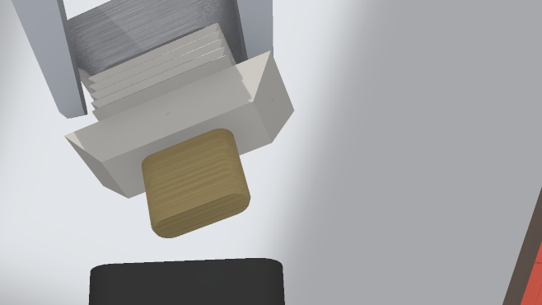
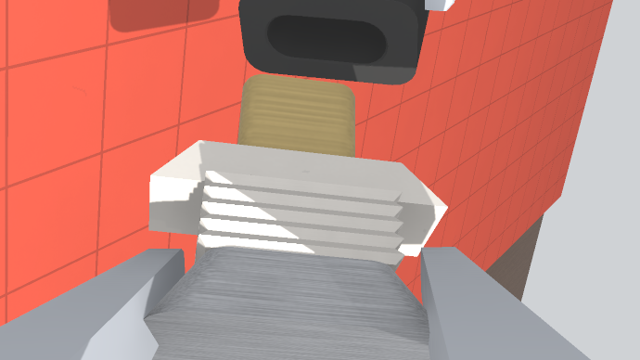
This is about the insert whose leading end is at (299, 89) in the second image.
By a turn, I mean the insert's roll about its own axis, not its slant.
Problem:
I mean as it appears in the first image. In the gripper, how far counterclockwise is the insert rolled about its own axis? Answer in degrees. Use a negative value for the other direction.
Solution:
+13.5
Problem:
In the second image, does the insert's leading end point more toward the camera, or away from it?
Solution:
Away
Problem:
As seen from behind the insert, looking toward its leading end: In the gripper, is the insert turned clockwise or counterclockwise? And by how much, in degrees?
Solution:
Clockwise, 13.5°
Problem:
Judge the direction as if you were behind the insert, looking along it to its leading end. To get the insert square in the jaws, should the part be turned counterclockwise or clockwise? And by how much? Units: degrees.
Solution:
Counterclockwise, 13.5°
